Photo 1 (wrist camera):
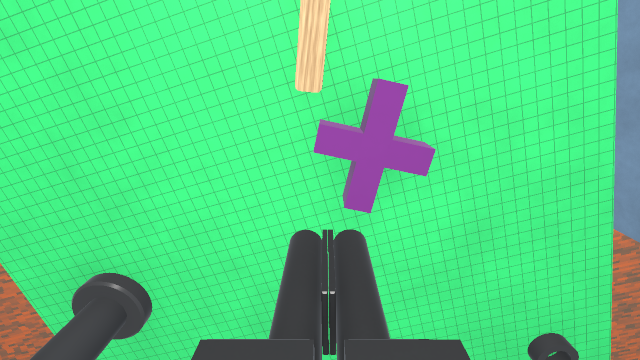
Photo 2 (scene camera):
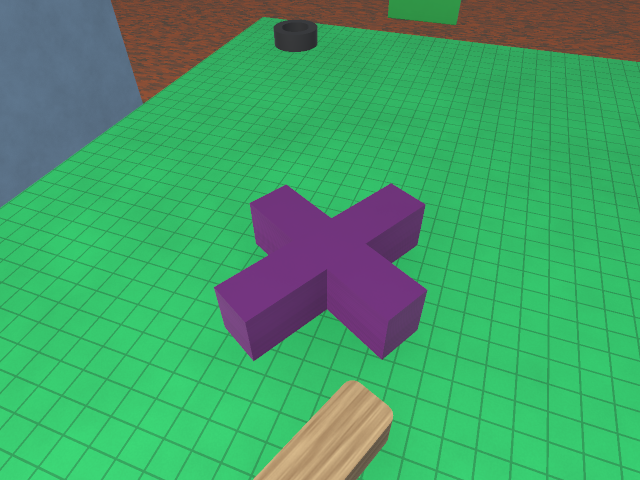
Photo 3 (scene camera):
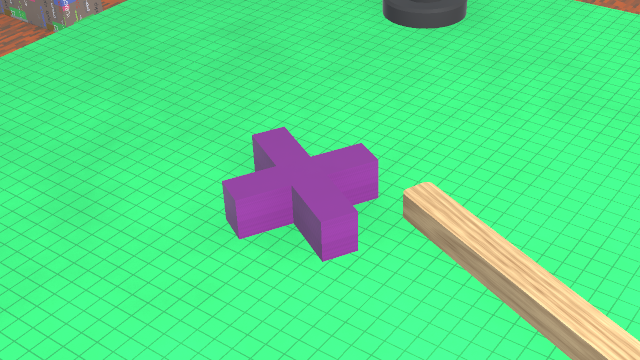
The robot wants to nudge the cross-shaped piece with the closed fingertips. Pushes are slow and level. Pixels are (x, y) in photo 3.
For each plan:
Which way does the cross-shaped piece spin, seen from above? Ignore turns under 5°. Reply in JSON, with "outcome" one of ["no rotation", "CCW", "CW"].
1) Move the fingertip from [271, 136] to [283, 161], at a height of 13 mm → {"outcome": "no rotation"}
